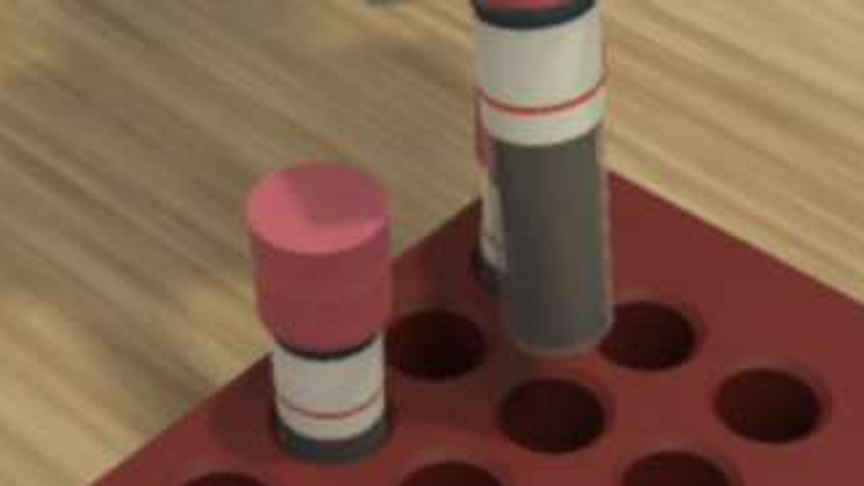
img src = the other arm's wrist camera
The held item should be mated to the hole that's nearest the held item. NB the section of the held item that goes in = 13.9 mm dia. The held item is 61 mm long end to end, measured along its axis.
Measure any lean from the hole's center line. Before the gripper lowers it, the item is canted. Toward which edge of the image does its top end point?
Left
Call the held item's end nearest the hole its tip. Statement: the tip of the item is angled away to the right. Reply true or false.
true
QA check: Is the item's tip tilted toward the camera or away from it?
The tip is tilted 5° toward the camera.
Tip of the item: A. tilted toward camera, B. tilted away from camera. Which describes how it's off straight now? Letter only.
A
